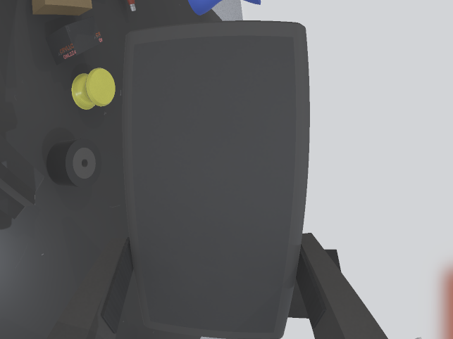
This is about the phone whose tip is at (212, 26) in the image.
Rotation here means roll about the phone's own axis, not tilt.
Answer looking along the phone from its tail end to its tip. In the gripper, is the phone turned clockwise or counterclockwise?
counterclockwise

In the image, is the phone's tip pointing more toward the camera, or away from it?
away

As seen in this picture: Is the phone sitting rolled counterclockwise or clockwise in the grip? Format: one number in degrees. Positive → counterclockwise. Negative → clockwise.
8

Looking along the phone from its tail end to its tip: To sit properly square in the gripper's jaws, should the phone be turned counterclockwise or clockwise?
clockwise
